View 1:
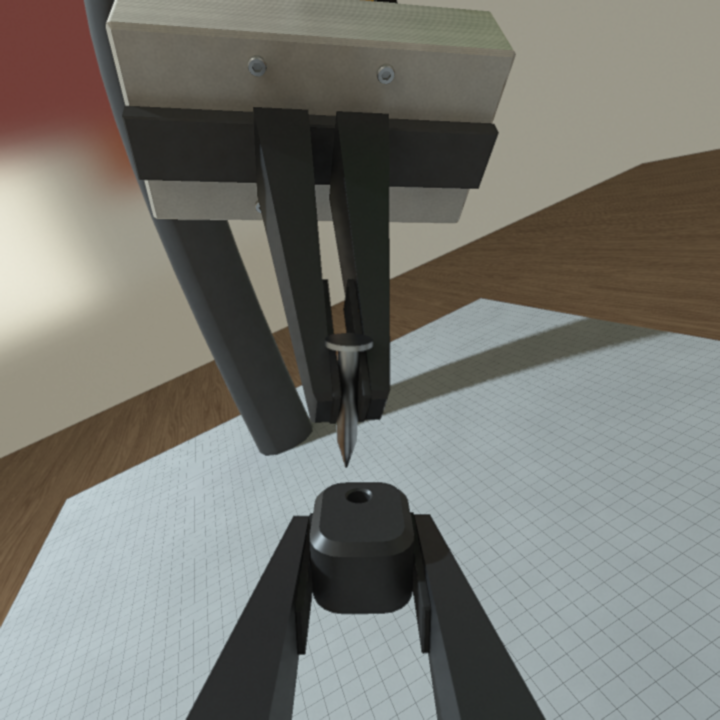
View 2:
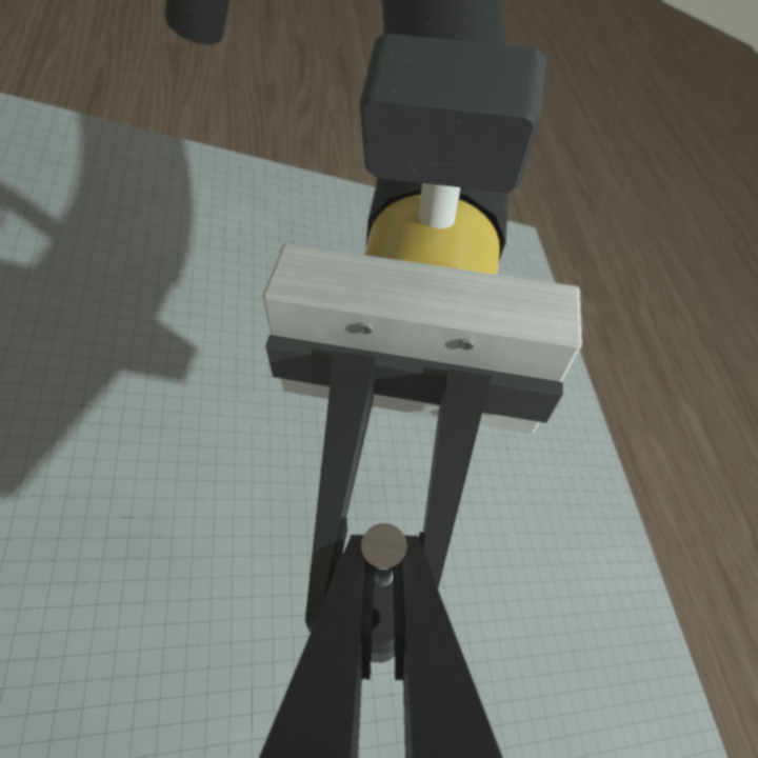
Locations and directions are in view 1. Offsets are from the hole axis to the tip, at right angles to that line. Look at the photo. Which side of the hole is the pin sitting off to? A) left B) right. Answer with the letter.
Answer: A

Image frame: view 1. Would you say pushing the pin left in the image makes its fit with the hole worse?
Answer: Yes

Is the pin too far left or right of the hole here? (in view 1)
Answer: left

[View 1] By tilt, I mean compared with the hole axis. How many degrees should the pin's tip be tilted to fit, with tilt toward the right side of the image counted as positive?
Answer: 2°

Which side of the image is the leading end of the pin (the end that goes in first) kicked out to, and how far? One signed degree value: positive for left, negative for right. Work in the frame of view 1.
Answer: 2°

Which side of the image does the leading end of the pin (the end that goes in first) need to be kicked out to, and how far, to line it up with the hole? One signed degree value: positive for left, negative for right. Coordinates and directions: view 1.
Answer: -2°

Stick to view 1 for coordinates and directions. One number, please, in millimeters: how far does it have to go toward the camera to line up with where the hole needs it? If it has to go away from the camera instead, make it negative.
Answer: -5.7 mm

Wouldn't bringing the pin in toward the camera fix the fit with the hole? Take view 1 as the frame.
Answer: No
